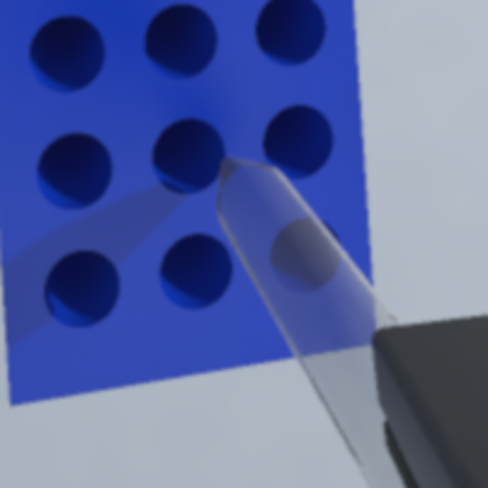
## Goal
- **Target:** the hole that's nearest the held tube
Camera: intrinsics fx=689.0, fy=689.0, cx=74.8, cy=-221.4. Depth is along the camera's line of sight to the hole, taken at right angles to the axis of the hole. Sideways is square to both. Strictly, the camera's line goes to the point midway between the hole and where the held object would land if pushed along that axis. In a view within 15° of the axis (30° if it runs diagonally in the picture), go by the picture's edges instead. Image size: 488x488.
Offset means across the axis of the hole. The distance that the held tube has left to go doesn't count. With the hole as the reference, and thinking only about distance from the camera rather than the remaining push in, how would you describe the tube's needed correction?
Closer to the camera
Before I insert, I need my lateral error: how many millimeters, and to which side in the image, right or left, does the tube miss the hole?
5 mm, right
